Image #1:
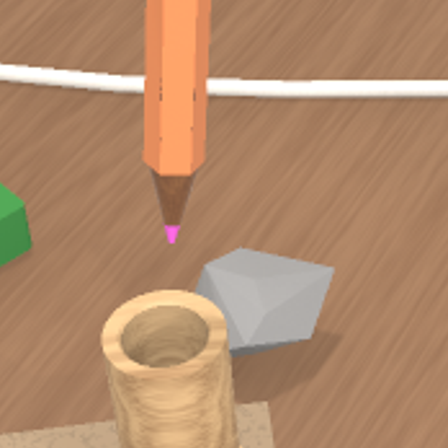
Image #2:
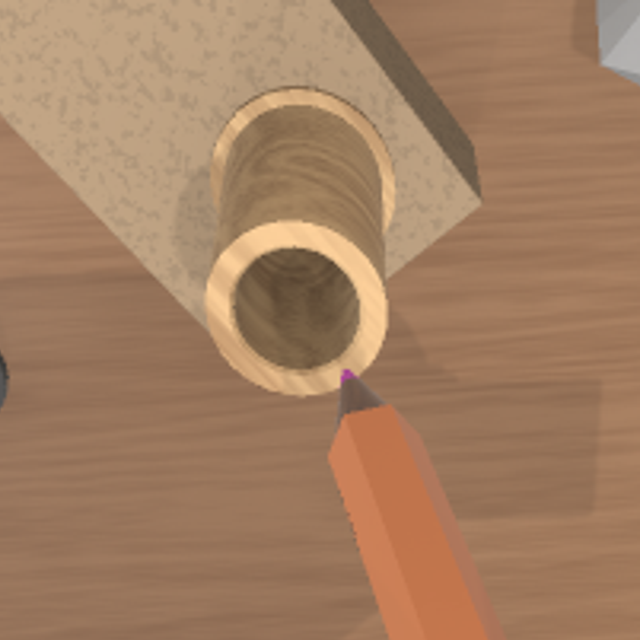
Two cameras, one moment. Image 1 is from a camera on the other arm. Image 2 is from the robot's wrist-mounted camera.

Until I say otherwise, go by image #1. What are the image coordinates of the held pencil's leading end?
(171, 241)
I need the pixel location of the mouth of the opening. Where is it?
(164, 333)
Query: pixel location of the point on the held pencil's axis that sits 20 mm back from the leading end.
(174, 146)
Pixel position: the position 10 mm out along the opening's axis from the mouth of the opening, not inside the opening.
(158, 294)
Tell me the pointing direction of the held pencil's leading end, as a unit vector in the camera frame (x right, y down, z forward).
[-0.07, 0.85, 0.52]
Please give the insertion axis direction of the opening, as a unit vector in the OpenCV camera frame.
[0.05, 0.76, 0.65]
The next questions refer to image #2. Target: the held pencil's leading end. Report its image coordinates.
(346, 372)
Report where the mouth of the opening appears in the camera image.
(297, 312)
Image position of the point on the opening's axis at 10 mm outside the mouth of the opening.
(295, 348)
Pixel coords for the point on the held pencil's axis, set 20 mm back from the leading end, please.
(379, 459)
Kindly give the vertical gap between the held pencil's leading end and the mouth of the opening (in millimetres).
18
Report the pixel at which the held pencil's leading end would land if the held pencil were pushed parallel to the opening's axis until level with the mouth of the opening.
(346, 307)
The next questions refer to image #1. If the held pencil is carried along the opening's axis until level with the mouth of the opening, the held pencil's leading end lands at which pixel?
(180, 311)
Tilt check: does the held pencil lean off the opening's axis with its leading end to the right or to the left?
Left
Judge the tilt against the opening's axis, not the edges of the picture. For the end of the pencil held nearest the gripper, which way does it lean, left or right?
right
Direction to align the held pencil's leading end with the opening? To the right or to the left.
Left
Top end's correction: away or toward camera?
toward
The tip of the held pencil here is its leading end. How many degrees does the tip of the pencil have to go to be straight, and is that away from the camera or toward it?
8°, away from the camera
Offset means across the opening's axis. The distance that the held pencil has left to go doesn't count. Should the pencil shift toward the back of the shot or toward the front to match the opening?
Toward the front
